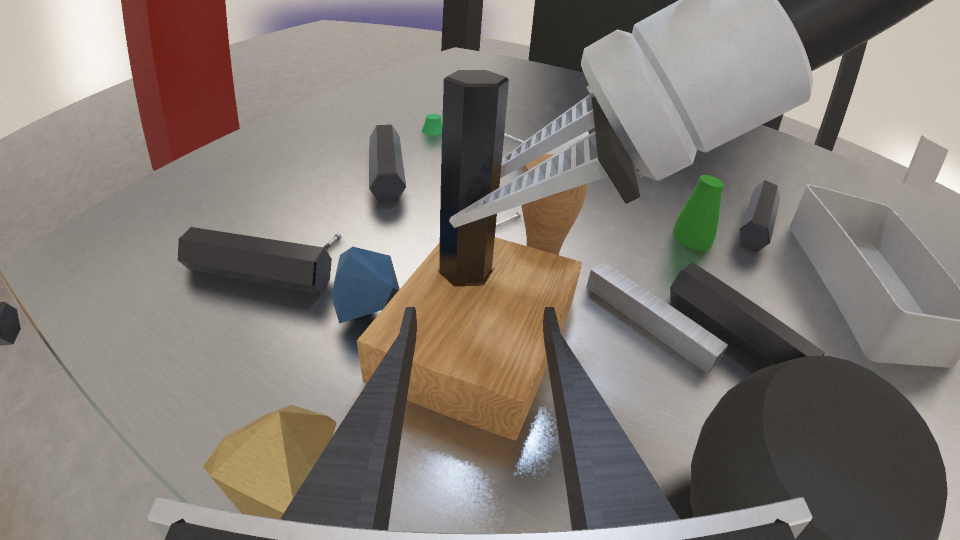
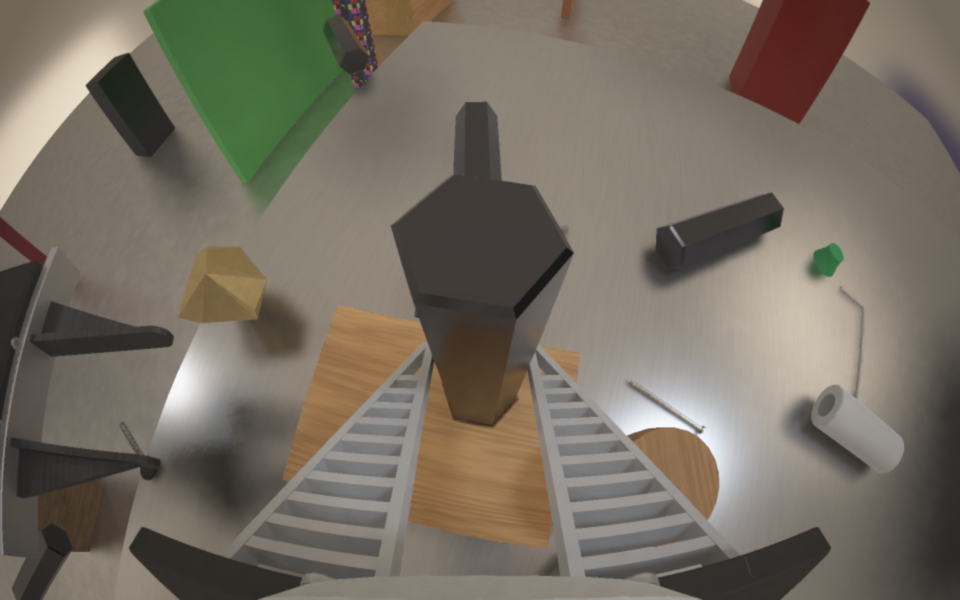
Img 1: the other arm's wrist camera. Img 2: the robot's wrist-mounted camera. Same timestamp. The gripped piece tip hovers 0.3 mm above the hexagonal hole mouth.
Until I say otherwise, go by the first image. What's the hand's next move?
It's lined up and straight, so guide it straight in.
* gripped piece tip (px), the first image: (465, 269)
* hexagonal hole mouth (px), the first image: (465, 270)
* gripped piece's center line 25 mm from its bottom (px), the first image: (467, 230)
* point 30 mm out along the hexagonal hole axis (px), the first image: (469, 222)
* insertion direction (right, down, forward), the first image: [-0.07, 0.79, 0.61]
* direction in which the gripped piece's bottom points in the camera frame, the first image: [-0.06, 0.79, 0.61]
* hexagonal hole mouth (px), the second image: (480, 392)
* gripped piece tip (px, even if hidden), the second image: (479, 391)
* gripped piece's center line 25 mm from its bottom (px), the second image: (480, 375)
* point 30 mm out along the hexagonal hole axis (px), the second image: (479, 372)
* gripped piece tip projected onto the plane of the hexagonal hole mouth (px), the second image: (479, 391)
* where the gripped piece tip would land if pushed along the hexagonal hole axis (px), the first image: (465, 270)

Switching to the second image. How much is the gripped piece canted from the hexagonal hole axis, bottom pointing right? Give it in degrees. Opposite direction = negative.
0

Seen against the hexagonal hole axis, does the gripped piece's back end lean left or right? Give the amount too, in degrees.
0°
